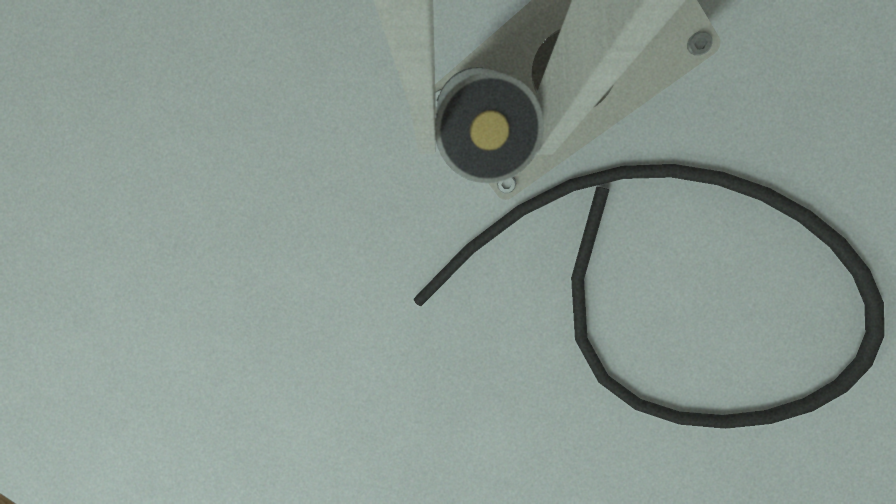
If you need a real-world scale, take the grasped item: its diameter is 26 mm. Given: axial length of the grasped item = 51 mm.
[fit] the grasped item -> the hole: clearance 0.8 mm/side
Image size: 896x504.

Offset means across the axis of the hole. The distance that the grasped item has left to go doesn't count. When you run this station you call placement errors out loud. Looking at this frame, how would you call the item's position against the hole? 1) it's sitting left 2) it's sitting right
1
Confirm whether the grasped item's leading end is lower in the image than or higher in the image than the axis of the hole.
lower
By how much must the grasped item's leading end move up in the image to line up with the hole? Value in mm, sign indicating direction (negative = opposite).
11.8
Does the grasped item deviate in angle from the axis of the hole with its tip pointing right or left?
left
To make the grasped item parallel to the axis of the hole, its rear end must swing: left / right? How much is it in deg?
left, 9.9°
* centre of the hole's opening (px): [574, 70]
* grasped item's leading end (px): [475, 108]
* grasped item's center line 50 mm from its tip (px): [489, 130]
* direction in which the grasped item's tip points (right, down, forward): [-0.01, -0.38, 0.93]
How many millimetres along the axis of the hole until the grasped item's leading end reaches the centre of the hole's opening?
Unclear when looking along the axis: about 1 to 19 mm. A look from the side would settle it.
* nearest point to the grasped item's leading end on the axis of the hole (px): [575, 71]
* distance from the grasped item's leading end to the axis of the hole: 33.5 mm
